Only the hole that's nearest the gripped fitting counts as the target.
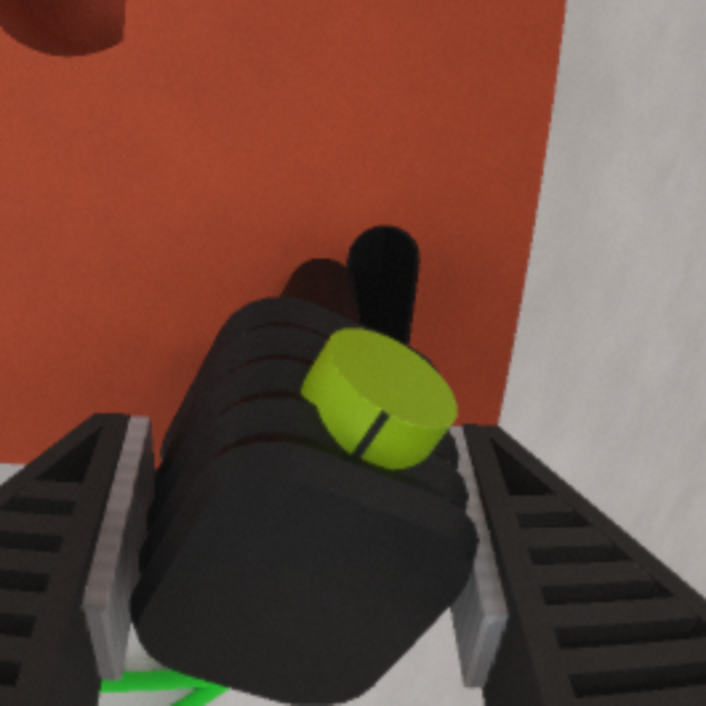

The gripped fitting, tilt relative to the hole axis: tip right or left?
Right
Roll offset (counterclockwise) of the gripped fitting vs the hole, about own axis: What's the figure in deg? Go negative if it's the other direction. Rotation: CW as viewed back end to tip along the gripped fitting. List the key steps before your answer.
Across its tip, its midline runs from (270, 312) to (325, 336)
Matched to the hole, that would run from (267, 321) to (328, 326)
So it's rolled about 22° clockwise
Answer: -22
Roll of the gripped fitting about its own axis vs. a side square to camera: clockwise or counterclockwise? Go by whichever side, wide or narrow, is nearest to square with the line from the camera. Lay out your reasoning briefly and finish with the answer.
Across its tip, its midline runs from (270, 312) to (325, 336)
Square to the camera, that would run from (267, 323) to (329, 324)
So it's rolled about 26° clockwise
Answer: Clockwise
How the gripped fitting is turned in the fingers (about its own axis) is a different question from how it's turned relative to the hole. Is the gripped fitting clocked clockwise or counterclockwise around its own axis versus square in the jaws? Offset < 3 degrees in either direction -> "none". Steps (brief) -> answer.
Across its tip, its midline runs from (270, 312) to (325, 336)
Square in the fingers, that would run from (267, 323) to (329, 325)
So it's rolled about 25° clockwise
Answer: Clockwise
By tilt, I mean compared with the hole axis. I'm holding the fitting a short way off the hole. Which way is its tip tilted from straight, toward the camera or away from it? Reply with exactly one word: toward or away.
toward
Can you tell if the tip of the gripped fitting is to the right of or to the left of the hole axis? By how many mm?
Left, 11.8 mm
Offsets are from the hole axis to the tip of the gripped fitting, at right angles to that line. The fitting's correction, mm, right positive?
11.8 mm
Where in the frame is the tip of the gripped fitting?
(298, 324)
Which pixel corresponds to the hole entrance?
(378, 308)
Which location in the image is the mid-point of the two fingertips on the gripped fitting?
(295, 458)
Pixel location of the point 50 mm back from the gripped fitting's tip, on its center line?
(296, 587)
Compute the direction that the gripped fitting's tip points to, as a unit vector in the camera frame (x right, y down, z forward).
[-0.03, -0.50, 0.87]
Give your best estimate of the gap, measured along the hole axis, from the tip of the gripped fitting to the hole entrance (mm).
2.0 mm
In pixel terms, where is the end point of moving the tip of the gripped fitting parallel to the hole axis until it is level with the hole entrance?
(297, 319)
